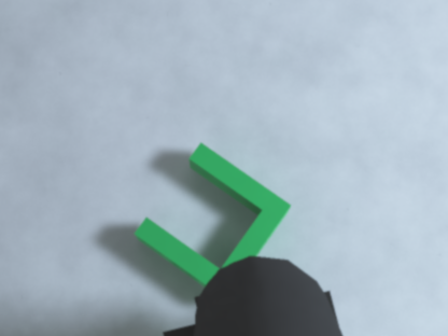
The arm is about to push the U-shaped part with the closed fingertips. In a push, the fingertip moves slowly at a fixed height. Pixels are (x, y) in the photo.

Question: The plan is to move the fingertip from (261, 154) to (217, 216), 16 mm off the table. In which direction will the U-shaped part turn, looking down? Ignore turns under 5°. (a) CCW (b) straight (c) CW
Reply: a
